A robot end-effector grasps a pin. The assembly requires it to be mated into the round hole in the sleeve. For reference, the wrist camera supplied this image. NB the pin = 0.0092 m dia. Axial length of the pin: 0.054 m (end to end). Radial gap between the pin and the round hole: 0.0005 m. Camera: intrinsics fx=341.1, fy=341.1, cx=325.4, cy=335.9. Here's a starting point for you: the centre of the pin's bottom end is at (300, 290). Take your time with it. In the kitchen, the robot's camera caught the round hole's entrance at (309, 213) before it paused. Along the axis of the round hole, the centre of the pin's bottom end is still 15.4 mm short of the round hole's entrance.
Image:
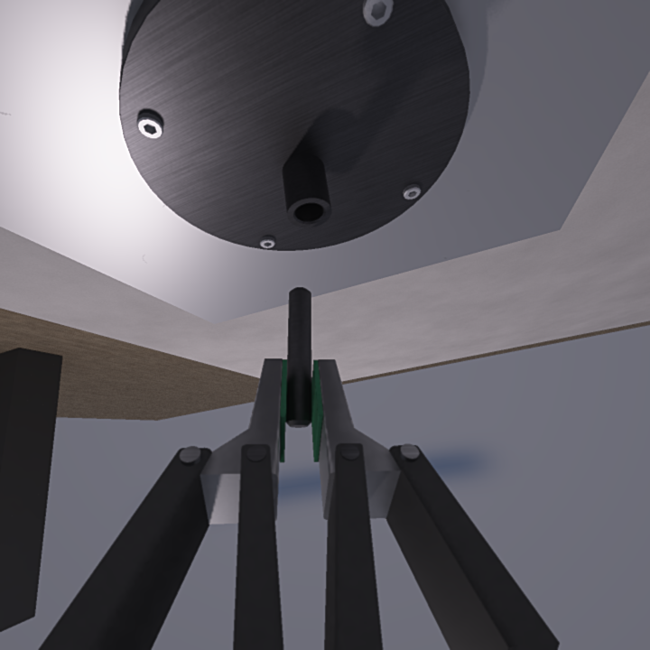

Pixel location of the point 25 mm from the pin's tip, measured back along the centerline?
(299, 348)
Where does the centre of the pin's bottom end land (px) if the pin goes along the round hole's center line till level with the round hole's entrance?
(296, 257)
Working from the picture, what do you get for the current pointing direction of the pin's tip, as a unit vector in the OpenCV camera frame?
[-0.02, -0.92, 0.39]
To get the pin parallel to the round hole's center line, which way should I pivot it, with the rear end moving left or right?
Right
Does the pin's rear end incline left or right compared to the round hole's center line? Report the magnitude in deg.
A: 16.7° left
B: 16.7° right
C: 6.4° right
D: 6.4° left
D
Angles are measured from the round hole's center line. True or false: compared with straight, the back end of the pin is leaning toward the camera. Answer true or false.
true
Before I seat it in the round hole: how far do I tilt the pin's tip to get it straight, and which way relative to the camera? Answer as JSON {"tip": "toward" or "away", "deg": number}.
{"tip": "toward", "deg": 4.9}
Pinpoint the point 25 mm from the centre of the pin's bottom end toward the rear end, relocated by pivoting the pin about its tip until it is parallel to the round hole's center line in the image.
(307, 349)
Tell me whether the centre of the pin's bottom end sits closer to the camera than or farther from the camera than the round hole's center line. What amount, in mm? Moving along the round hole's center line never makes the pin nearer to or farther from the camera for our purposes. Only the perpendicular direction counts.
27.1 mm farther
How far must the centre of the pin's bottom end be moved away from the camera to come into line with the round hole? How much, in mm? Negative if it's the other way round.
-27.1
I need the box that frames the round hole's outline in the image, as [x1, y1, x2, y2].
[295, 203, 324, 223]
